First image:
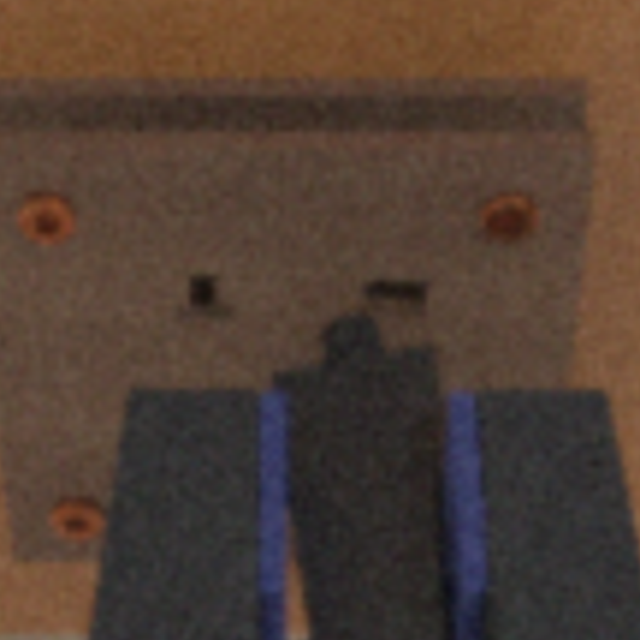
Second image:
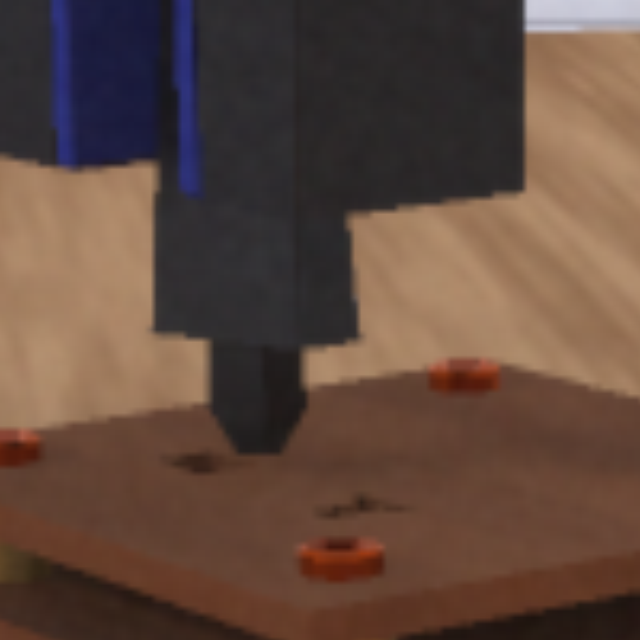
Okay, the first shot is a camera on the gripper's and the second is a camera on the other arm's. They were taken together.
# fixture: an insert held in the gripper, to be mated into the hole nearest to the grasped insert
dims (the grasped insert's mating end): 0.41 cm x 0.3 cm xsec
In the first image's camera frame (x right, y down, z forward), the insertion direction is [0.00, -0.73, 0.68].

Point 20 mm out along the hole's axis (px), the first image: (403, 503)
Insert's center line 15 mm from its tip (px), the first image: (365, 477)
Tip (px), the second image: (259, 452)

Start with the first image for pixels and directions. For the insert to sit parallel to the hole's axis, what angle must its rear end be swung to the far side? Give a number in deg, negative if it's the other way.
-2

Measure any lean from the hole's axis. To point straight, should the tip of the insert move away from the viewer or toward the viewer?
away
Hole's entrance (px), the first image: (395, 298)

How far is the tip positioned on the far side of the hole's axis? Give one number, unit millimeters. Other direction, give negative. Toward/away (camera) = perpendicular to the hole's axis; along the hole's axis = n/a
1.2
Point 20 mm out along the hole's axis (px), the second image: (192, 77)

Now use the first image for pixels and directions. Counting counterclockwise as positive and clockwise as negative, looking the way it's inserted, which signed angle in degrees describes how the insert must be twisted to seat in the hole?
-11°

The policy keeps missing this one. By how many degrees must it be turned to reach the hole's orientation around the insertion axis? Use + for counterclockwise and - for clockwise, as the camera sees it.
-11°
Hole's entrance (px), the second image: (205, 462)
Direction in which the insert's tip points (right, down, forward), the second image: [0.03, 0.99, -0.10]
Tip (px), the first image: (351, 321)

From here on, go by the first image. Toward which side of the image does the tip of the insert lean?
Left

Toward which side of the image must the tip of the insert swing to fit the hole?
Right
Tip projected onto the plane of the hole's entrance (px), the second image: (259, 469)

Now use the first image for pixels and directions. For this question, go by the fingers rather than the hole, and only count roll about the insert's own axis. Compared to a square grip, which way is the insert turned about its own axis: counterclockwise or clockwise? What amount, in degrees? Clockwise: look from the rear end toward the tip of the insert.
11° counterclockwise
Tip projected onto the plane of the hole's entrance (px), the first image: (351, 313)
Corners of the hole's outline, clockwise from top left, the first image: (364, 280), (428, 280), (426, 316), (363, 316)
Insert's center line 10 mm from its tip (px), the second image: (252, 256)
